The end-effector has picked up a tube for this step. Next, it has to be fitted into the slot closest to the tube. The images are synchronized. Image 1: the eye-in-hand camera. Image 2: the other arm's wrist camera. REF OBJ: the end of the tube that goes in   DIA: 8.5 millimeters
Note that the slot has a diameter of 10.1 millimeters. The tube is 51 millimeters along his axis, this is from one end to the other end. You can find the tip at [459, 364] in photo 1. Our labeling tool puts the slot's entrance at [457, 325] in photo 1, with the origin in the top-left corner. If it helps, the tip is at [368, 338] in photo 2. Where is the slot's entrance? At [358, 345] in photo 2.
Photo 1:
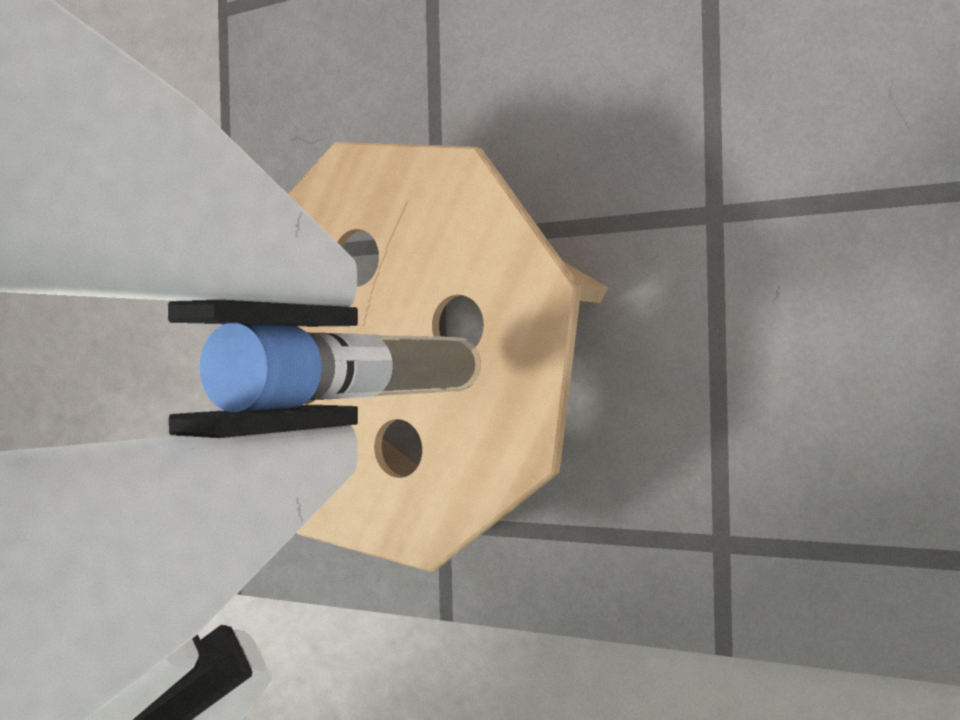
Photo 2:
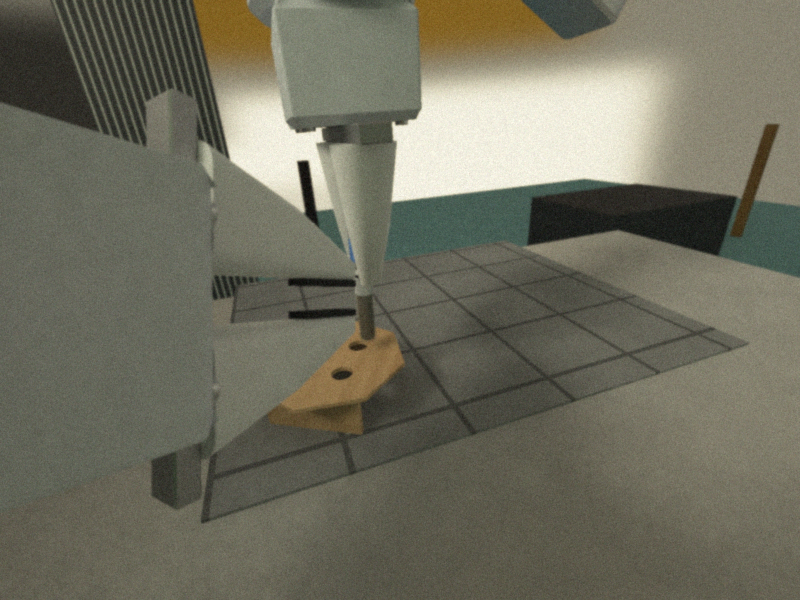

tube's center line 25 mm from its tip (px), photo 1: [366, 365]
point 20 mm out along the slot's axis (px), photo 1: [385, 322]
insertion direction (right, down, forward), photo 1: [0.51, -0.02, 0.86]
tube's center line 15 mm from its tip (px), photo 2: [365, 311]
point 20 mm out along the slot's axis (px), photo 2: [353, 310]
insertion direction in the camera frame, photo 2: [0.06, 0.91, 0.42]
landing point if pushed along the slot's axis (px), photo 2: [369, 349]
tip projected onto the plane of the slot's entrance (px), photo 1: [481, 363]
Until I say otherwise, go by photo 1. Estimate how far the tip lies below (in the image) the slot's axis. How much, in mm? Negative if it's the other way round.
6.2
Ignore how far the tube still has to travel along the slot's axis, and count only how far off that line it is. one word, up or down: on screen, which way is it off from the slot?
down
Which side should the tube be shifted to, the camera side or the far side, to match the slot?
The far side, 4.7 mm.
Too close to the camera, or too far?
Too close.
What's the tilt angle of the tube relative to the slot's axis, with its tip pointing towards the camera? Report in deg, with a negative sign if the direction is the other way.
-1
